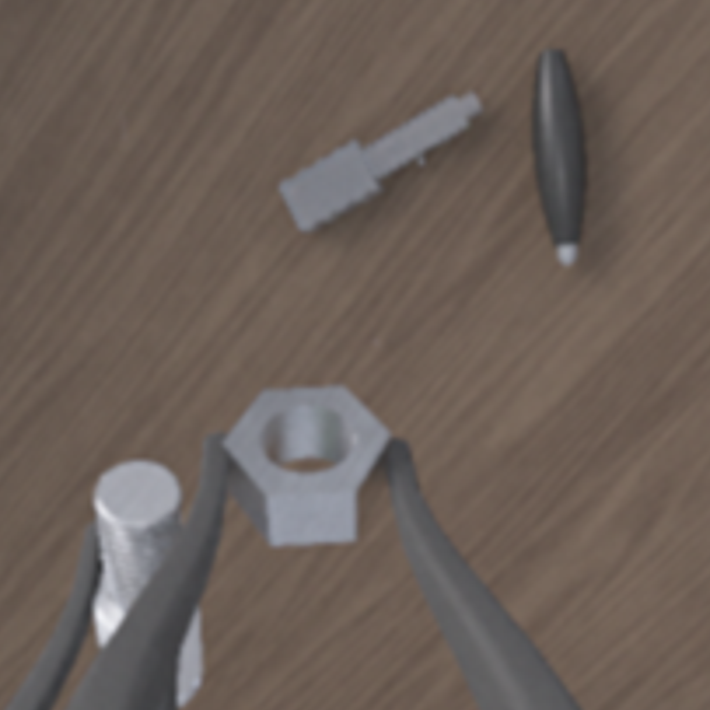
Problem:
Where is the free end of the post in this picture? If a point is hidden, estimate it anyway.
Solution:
[138, 491]

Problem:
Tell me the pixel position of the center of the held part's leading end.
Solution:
[308, 489]

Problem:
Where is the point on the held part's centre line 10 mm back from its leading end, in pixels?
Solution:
[307, 452]

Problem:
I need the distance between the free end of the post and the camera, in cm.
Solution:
18.7 cm

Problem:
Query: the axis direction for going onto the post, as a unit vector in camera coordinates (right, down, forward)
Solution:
[-0.09, 0.63, 0.77]

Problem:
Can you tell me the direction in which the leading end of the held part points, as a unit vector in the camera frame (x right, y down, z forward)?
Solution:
[0.02, 0.66, 0.75]

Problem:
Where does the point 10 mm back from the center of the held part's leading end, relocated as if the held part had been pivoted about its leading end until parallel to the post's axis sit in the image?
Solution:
[313, 454]

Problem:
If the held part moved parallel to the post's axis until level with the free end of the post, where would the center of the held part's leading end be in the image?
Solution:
[308, 494]

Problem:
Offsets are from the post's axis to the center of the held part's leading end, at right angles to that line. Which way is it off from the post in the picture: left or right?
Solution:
Right

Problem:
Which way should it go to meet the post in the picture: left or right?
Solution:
Left
